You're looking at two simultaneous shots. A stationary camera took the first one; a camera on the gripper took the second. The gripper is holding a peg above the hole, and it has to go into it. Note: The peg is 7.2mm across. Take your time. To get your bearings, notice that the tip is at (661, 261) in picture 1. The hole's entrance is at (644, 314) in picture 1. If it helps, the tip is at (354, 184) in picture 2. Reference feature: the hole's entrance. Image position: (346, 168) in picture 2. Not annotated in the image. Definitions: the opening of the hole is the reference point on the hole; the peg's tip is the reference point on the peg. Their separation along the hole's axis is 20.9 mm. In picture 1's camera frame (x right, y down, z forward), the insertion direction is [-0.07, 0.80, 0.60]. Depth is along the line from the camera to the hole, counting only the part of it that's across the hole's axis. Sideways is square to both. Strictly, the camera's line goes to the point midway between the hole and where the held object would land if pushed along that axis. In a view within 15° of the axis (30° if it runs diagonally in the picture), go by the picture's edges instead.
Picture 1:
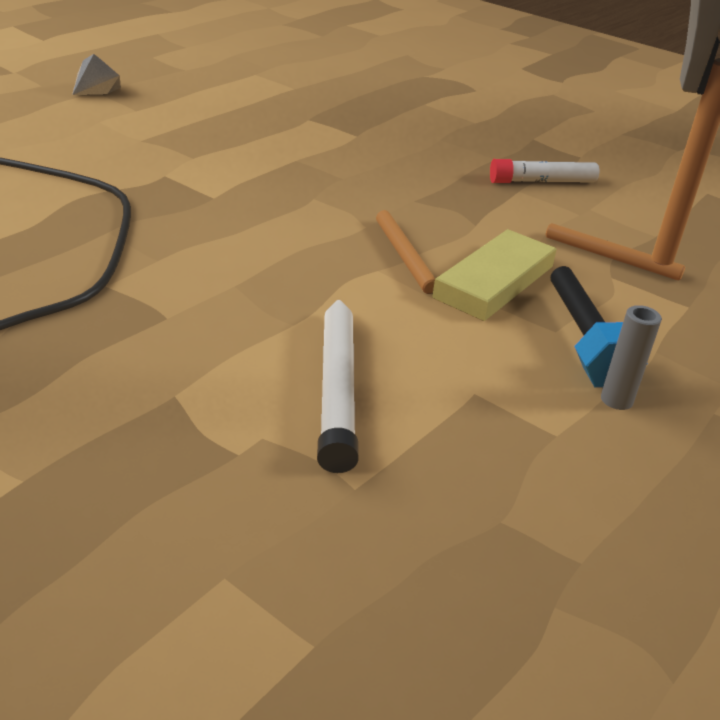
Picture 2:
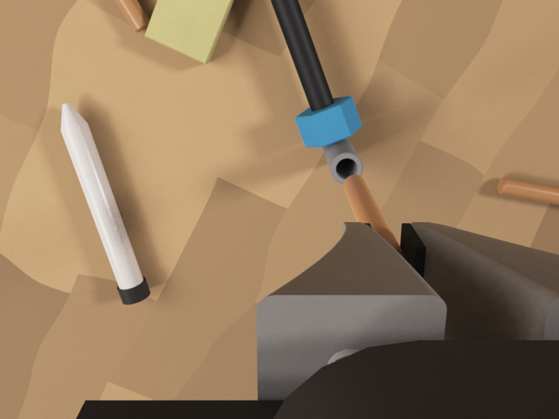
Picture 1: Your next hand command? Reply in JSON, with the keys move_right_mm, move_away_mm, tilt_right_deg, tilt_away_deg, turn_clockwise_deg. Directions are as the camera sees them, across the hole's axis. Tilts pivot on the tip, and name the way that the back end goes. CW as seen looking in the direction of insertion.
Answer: {"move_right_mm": -0.1, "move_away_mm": 0.0, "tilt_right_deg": 0, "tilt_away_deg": 0, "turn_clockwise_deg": 0}
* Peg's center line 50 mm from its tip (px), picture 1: (709, 112)
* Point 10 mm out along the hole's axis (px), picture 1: (652, 289)
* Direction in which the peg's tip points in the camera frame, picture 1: [-0.07, 0.80, 0.60]
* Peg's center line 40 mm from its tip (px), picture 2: (373, 226)
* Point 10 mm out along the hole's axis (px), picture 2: (350, 176)
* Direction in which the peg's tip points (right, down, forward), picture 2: [0.00, -0.32, 0.95]
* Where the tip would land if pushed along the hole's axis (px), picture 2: (347, 168)
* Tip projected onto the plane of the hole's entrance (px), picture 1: (644, 314)
